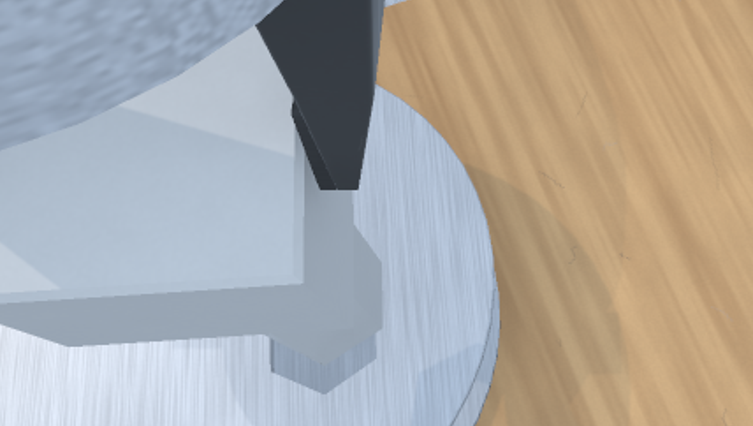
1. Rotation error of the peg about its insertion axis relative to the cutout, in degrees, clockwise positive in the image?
+3.6
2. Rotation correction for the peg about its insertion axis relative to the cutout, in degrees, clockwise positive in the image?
-3.6
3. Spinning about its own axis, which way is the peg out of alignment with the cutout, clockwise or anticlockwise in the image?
It's out clockwise.
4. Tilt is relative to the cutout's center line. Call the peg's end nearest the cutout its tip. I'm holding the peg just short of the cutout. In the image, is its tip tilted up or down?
Up
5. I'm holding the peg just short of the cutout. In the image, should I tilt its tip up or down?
Down
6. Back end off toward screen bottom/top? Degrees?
Toward screen bottom, 7.4°
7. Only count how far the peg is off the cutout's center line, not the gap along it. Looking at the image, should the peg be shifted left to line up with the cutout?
Yes
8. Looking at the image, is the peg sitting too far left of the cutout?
No
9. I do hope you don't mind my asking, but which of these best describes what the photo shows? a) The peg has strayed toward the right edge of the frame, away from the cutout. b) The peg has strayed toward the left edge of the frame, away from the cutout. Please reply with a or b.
a
